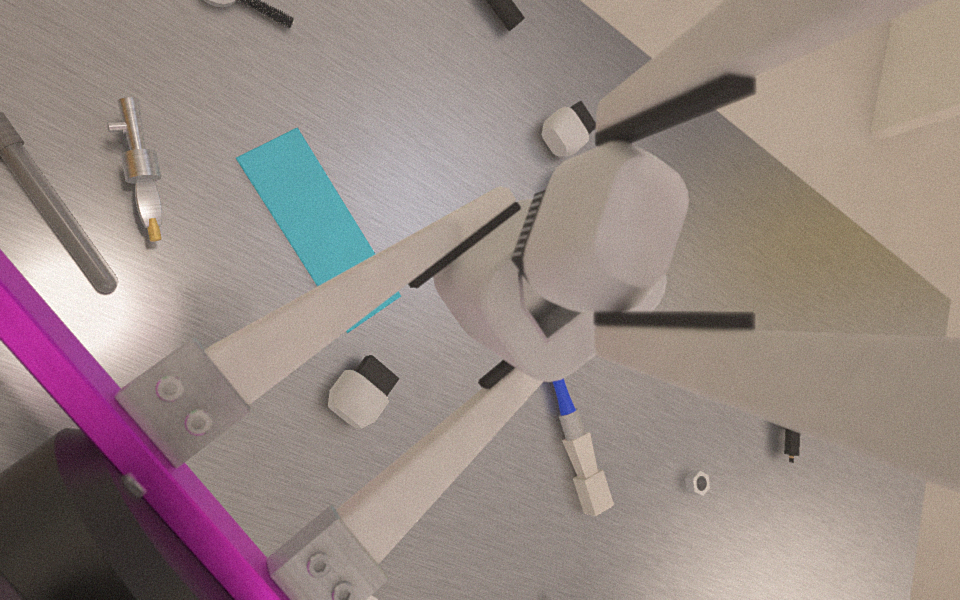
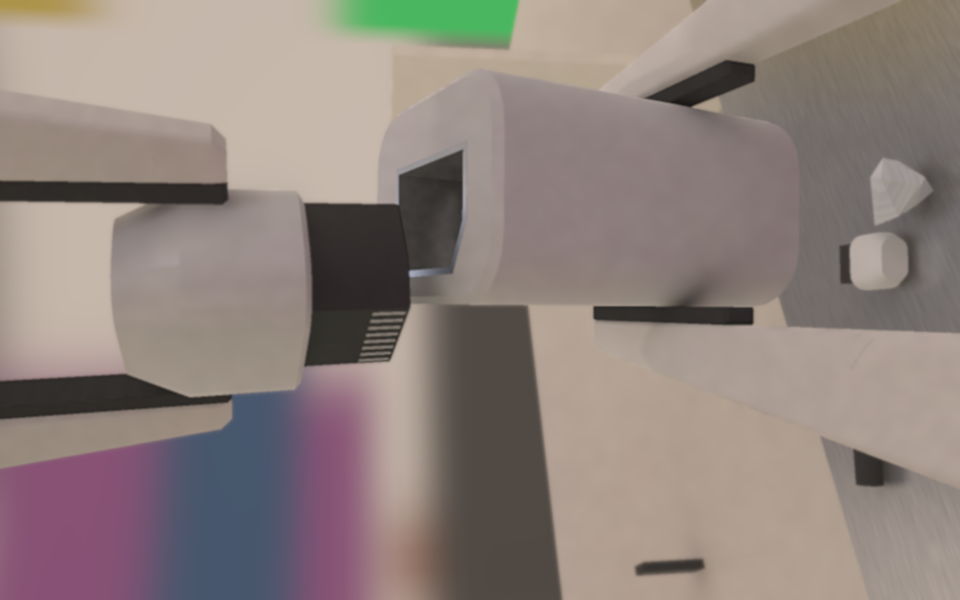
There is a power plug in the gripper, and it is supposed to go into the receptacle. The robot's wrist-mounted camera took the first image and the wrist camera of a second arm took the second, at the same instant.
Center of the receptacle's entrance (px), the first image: (568, 281)
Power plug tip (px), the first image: (551, 240)
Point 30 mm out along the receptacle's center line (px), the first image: (646, 300)
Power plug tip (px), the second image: (393, 291)
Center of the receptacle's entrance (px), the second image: (427, 216)
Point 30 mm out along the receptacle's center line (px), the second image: (148, 195)
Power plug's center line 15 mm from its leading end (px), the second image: (257, 295)
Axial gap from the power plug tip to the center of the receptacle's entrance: 0.0041 m
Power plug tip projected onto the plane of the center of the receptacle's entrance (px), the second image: (425, 292)
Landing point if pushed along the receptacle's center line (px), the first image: (543, 239)
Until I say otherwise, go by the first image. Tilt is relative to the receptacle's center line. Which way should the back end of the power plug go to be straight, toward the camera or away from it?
Toward the camera, by 5°.
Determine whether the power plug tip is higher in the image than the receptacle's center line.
Yes
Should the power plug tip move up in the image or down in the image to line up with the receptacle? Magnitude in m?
0.0067 m down
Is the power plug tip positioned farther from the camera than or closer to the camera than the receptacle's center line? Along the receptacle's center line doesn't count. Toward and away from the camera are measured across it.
Closer
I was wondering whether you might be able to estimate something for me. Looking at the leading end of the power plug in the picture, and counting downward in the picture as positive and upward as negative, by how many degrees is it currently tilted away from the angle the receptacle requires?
+8°
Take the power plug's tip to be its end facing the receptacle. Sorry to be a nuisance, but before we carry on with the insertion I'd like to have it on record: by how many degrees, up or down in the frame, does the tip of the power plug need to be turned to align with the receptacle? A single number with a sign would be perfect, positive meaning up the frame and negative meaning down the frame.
+8°
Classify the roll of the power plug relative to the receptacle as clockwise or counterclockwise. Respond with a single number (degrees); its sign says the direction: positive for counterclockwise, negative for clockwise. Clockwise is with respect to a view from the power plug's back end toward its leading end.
32
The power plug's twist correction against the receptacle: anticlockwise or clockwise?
The twist correction is clockwise.
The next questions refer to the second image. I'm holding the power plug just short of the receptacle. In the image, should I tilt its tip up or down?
Down
